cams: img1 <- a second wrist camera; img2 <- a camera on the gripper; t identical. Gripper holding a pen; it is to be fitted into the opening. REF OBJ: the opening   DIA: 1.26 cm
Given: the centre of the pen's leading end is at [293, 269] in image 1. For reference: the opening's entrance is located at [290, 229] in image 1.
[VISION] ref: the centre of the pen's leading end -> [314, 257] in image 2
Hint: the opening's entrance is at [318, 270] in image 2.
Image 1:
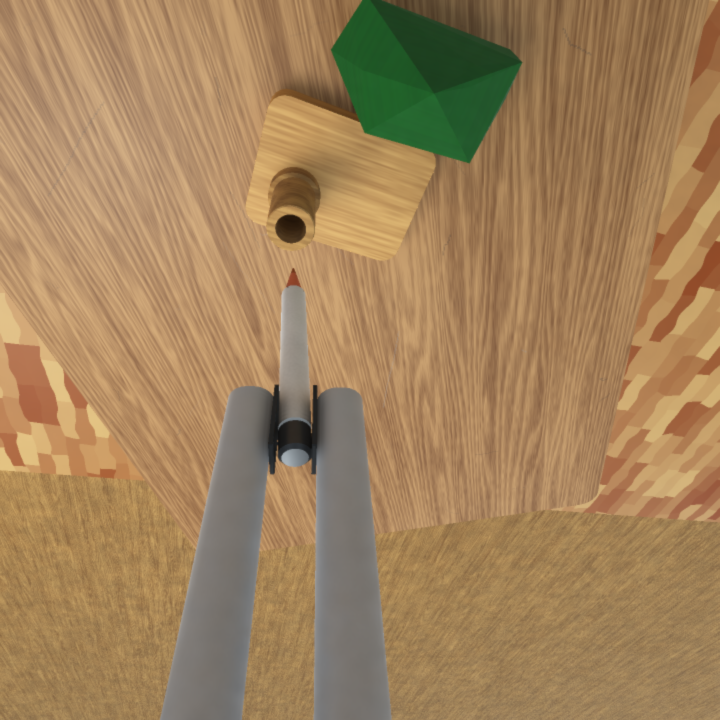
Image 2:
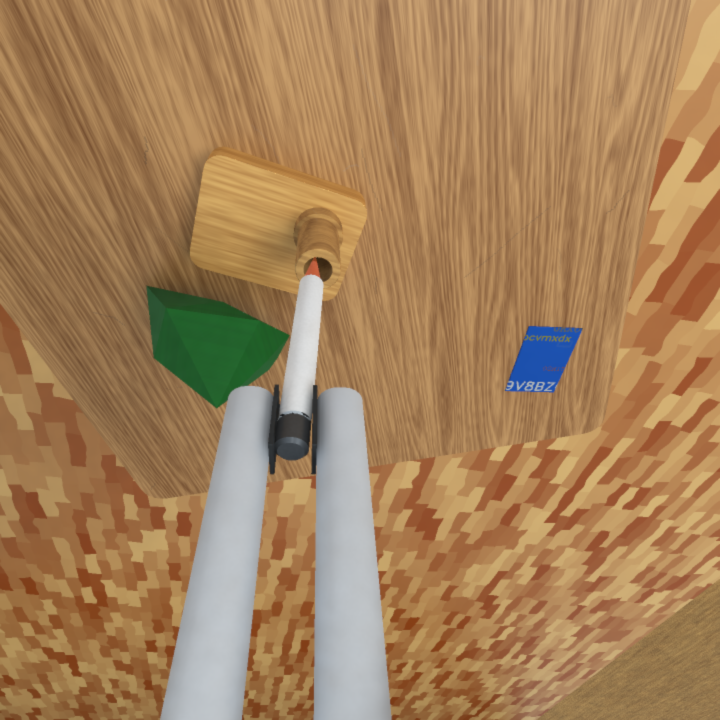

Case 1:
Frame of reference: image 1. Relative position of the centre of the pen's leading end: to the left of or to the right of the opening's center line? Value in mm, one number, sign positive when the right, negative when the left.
2.7
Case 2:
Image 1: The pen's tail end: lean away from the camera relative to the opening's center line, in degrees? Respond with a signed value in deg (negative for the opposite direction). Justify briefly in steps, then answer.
If it were straight, the pen would be seen about 29° from end-on
It's seen about 28° from end-on
Its tail end leans 29 - 28 = 1° nearer to the camera, so its leading end points further from the camera
Answer: -1
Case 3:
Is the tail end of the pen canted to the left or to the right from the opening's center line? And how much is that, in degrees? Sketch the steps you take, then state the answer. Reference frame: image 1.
Leading end at [293, 269]
50 mm back along its center line: [294, 342]
If it were straight, that would be at [286, 344]
The difference has a component of 7.2 px to the right
At about 3.08 px/mm, that's 7.2 / 3.08 = 2.3 mm
Its tail end leans asin(2.3 / 50) = 3° that way, so its leading end points to the left
Answer: right, 3°
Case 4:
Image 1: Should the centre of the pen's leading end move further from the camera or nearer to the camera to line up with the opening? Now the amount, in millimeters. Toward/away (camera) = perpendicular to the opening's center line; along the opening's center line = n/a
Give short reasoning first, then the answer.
Image 1: leading end at [293, 269], opening at [290, 229]
Image 2: leading end at [314, 257], opening at [318, 270]
Let g be the gap along the axis, d the offset away from image 1's camera, and s the offset to the right in image 1
s ≈ 2.7 mm
In image 1 it looks 15.4 mm out along the axis: 0.42 g + 0.91 d - 0.01 s = 15.4
In image 2 it looks -4.9 mm out along the axis: 0.49 g - 0.87 d - 0.1 s = -4.9
Solving: g = 11.3 mm, d = 11.7 mm
Answer: nearer, 11.7 mm
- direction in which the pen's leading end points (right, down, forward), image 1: [-0.10, -0.62, 0.78]
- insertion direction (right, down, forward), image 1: [-0.05, -0.63, 0.78]
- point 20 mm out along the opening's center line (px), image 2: [317, 294]
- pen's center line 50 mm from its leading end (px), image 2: [305, 333]
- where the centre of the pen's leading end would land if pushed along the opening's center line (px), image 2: [315, 244]
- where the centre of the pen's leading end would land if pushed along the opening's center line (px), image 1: [294, 255]
